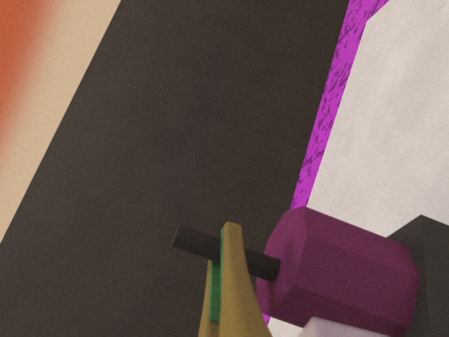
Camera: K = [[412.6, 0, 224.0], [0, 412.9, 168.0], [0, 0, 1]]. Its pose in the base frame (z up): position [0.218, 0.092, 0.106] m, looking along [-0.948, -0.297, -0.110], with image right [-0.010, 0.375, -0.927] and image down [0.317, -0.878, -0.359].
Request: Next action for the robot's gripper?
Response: It's lined up and straight, so push it straight in.
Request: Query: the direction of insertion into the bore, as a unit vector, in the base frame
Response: [0.00, 0.00, -1.00]
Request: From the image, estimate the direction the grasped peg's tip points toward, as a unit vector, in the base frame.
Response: [0.00, 0.00, -1.00]
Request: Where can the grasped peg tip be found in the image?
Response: [274, 270]
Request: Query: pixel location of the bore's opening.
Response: [275, 270]
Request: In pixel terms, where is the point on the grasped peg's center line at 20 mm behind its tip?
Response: [214, 248]
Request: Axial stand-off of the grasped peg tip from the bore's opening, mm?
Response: 0 mm
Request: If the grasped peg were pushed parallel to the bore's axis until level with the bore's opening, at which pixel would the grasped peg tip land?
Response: [274, 270]
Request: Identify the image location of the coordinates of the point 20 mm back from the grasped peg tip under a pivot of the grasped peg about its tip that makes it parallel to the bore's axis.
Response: [214, 248]
